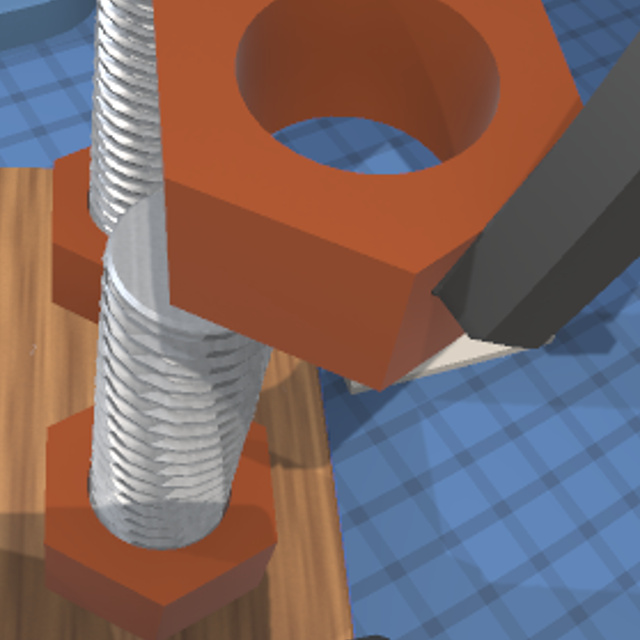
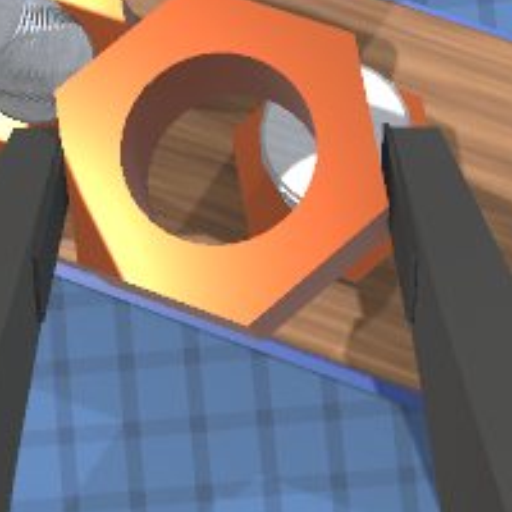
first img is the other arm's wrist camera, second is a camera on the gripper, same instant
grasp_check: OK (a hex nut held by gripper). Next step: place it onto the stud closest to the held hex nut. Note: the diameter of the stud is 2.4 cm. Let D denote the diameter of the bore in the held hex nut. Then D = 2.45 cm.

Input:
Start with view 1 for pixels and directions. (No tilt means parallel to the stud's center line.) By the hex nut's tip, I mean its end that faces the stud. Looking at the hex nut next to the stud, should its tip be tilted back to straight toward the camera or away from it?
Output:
Its tip should be tilted back toward the camera.

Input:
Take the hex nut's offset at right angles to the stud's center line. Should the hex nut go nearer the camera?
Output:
No

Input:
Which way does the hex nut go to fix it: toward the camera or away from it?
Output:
Away from the camera, 6.0 mm.

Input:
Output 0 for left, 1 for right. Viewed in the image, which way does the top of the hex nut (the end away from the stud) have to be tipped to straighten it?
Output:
1

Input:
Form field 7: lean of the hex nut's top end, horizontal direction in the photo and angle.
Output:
Left, 5°

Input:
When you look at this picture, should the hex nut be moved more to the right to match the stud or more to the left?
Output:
left

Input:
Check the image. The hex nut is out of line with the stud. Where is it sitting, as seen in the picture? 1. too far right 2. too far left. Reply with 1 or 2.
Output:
1
